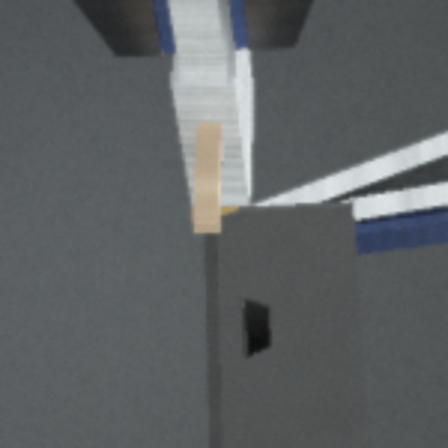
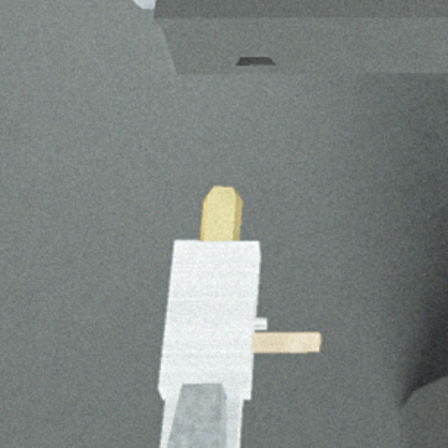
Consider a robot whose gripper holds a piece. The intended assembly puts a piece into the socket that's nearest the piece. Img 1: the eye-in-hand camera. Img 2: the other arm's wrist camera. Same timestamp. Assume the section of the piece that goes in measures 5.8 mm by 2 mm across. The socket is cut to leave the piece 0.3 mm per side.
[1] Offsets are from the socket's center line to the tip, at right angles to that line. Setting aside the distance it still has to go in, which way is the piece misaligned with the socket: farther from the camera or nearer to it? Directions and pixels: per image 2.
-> Farther
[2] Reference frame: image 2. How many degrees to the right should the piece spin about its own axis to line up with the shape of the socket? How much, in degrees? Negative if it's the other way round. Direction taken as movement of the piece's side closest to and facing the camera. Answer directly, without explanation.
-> -3
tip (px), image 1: (229, 197)
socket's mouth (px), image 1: (256, 326)
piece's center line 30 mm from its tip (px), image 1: (207, 33)
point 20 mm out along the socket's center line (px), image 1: (244, 240)
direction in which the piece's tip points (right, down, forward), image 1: [-0.01, 0.48, 0.88]
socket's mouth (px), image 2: (255, 61)
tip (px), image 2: (223, 188)
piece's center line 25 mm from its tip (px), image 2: (209, 346)
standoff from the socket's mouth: 22 mm
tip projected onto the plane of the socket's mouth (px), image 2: (234, 65)
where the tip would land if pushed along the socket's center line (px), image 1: (243, 296)
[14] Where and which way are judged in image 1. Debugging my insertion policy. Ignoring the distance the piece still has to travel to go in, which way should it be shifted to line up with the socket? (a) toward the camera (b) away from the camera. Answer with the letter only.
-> a
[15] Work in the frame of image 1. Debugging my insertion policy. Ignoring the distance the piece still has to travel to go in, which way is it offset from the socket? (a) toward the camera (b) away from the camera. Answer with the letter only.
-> b
